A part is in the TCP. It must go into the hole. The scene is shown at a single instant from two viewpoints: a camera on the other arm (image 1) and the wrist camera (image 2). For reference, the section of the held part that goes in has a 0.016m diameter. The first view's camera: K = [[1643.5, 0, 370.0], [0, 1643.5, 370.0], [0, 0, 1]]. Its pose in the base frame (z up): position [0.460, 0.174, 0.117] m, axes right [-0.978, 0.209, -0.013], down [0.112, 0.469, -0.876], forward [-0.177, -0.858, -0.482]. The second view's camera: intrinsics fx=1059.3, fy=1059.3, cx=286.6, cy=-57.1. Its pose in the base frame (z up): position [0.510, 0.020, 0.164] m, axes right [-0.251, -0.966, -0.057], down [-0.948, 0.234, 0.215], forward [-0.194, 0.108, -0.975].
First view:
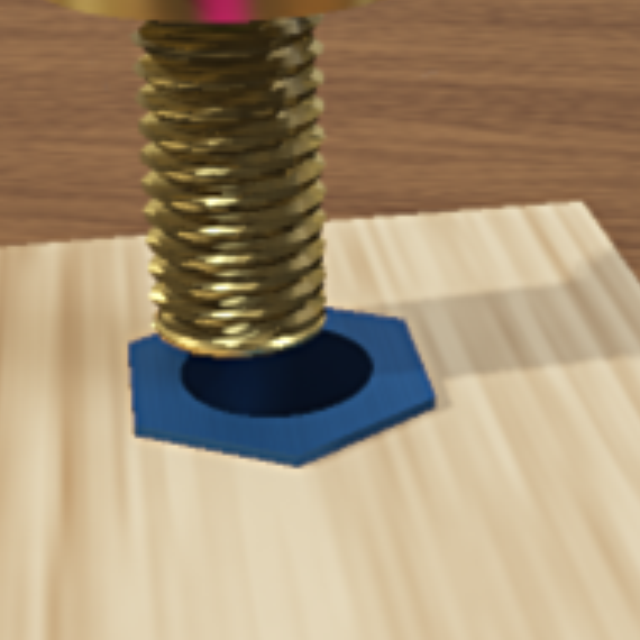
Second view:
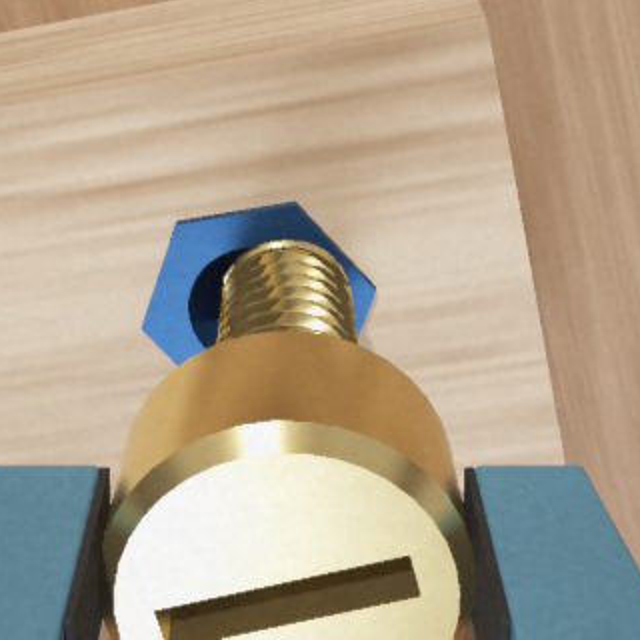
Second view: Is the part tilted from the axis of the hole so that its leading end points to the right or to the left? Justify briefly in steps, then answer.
Leading end at [287, 296]
30 mm back along its center line: [287, 473]
If it were straight, that would be at [268, 472]
The difference has a component of 18.7 px to the right
At about 10.87 px/mm, that's 18.7 / 10.87 = 1.7 mm
Its rear end leans asin(1.7 / 30) = 3° that way, so its leading end points to the left
Answer: Left
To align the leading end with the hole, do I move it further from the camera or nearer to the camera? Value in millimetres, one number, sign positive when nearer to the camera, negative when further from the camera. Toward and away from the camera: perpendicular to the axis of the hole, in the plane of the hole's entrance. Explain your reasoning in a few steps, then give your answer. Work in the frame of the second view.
The second view: leading end at [287, 296], hole at [257, 310]
The first view: leading end at [240, 323], hole at [276, 368]
Let g be the gap along the axis, d the offset away from the second view's camera, and s the offset to the right in the second view
s ≈ 3.4 mm
In the second view it looks -2.1 mm out along the axis: 0.53 g + 0.85 d - 0.02 s = -2.1
In the first view it looks 4.2 mm out along the axis: 0.88 g - 0.11 d + 0.47 s = 4.2
Solving: g = 2.5 mm, d = -3.9 mm
Answer: -3.9
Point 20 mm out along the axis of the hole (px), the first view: [267, 155]
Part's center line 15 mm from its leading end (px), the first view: [233, 163]
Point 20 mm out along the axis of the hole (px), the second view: [240, 416]
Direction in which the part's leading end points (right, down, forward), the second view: [0.00, -0.22, 0.98]
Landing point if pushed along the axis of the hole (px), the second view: [288, 285]
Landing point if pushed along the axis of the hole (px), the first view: [241, 347]
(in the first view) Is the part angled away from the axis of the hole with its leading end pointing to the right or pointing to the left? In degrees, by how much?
Left, 1 degree
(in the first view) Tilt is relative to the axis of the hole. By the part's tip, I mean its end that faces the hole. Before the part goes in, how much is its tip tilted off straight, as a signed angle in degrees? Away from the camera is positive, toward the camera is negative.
-3°
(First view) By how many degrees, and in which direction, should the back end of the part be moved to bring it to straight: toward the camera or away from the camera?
3°, toward the camera
